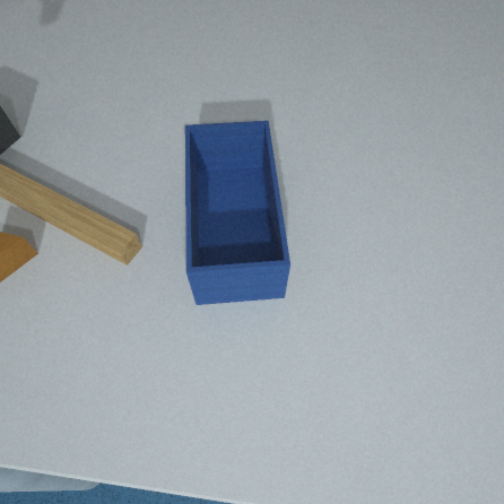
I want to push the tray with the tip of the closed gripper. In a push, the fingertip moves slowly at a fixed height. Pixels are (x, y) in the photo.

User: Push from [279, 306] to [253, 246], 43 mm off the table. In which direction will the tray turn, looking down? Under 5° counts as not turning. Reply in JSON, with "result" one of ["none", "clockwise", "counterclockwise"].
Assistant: {"result": "none"}
